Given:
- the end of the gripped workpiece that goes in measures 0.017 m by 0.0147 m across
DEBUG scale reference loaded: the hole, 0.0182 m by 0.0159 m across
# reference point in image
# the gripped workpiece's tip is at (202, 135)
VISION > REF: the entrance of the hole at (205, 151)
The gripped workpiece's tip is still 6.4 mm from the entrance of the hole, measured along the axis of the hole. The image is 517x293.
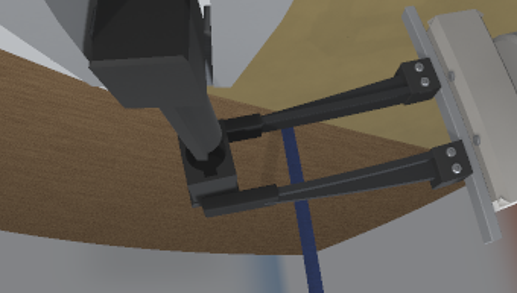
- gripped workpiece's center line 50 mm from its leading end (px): (175, 85)
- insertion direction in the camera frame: [0.03, 0.49, 0.87]
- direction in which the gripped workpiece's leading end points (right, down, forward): [0.12, 0.41, 0.90]
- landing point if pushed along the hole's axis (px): (203, 141)
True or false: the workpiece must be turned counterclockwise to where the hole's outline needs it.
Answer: True
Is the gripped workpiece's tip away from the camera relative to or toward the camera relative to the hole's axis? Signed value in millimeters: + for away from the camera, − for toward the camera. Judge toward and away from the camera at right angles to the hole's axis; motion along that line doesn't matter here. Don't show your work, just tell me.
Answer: +4.2
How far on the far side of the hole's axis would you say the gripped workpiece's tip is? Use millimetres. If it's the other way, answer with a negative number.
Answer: +4.2
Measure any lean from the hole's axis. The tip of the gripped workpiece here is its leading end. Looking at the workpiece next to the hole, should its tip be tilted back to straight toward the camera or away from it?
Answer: Its tip should be tilted back toward the camera.
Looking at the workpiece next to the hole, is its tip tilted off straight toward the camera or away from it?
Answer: Its tip is tilted off away from the camera.
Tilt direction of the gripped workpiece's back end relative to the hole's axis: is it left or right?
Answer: left
